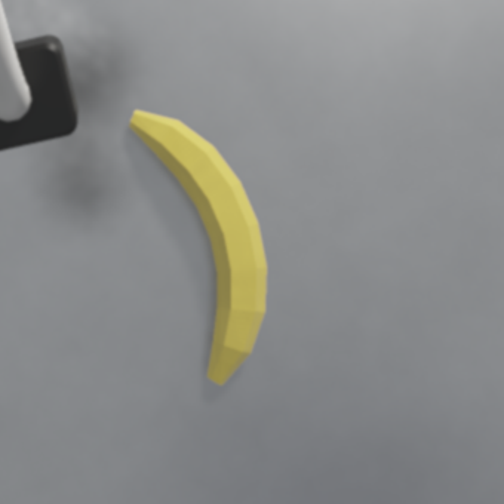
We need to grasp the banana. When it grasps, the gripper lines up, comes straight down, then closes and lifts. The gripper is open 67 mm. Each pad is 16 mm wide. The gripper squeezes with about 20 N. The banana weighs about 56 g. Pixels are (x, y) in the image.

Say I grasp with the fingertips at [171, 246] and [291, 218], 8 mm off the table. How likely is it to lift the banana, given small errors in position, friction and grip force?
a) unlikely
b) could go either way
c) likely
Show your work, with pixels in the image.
Way in: clear.
The fingers overlap it by 16 mm from their tips.
Width at the pads: 27 mm
Once gripped, the pads press on it about 5° from head-on.
Weight: about 56 g
Center of mass: [219, 235], 8 mm horizontally from the middle of where it's gripped
The pads can hold that.
Answer: c
